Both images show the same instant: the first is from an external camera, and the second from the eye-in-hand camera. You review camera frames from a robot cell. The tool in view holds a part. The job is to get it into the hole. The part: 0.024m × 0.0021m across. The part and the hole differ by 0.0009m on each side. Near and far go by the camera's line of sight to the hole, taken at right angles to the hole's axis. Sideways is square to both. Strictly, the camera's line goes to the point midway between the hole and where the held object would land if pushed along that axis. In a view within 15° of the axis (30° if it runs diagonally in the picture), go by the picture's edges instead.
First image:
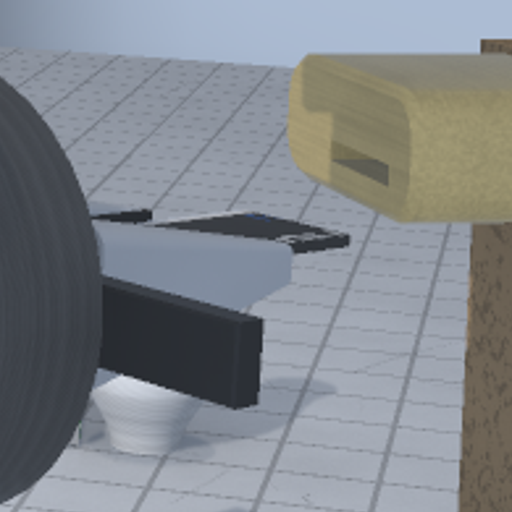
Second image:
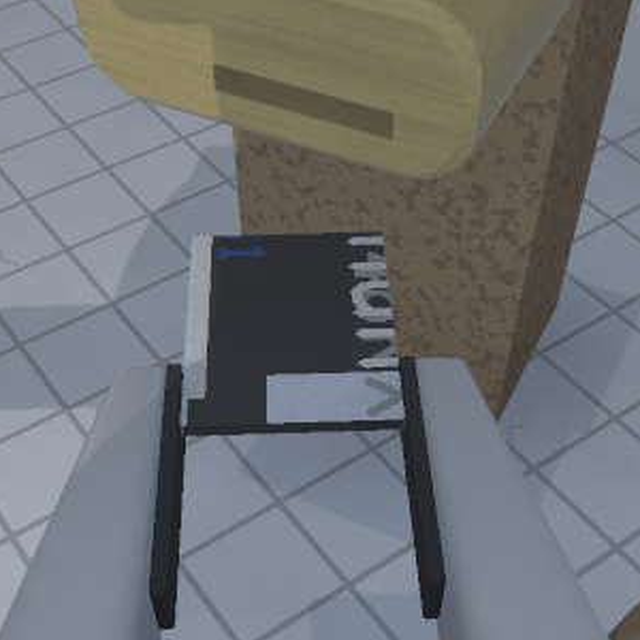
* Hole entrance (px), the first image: (358, 162)
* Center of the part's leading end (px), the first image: (296, 227)
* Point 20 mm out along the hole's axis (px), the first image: (253, 162)
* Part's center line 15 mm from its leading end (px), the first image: (240, 234)
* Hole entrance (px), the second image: (301, 101)
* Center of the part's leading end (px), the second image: (287, 239)
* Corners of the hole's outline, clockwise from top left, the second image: (212, 63), (394, 113), (392, 140), (215, 90)
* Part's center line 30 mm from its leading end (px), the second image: (292, 414)
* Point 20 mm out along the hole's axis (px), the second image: (222, 189)
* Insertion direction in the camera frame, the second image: [0.44, -0.72, 0.54]
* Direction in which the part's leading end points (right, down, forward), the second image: [-0.05, -0.78, 0.63]
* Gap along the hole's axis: 13.3 mm
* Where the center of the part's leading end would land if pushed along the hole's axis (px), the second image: (332, 181)
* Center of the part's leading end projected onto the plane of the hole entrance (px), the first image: (366, 226)

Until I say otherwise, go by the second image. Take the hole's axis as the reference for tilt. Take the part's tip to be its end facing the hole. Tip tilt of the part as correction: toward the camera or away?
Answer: As correction, the tip should be tilted 18° toward the camera.

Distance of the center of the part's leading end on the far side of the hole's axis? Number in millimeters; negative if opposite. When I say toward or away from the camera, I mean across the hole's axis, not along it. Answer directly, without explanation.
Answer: 6.5

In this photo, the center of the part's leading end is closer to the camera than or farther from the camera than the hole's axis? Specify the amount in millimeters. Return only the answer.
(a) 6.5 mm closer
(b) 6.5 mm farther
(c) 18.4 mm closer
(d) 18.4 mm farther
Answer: b

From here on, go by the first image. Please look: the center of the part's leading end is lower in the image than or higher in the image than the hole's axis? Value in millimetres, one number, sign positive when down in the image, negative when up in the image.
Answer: 11.5

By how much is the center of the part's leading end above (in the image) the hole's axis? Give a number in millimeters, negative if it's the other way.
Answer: -11.5
